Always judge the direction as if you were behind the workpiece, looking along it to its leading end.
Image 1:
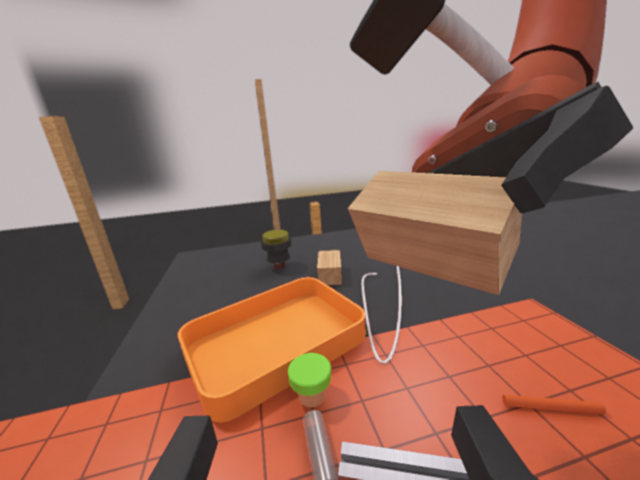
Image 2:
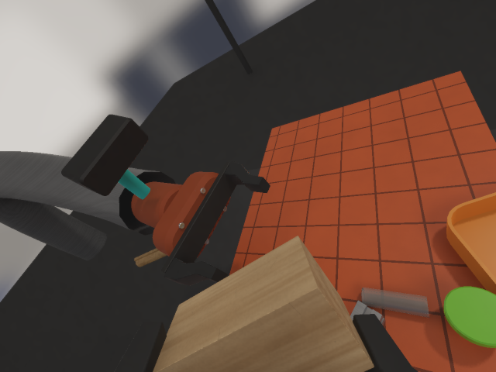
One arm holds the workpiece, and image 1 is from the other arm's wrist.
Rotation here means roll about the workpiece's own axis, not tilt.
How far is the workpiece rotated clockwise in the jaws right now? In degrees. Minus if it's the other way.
-31.9
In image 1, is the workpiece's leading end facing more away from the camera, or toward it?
Toward
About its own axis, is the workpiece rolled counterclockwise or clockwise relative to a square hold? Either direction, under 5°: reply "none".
Counterclockwise
